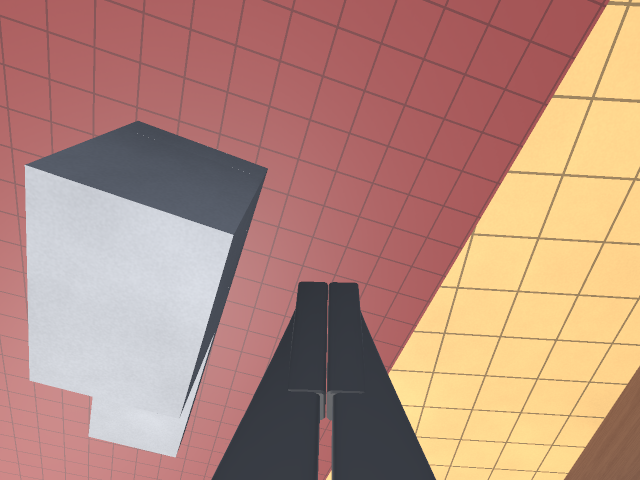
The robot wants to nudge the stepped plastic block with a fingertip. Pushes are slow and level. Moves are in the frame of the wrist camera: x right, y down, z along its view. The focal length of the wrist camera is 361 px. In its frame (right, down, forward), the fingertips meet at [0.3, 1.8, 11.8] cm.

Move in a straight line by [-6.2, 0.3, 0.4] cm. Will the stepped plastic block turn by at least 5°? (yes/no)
yes
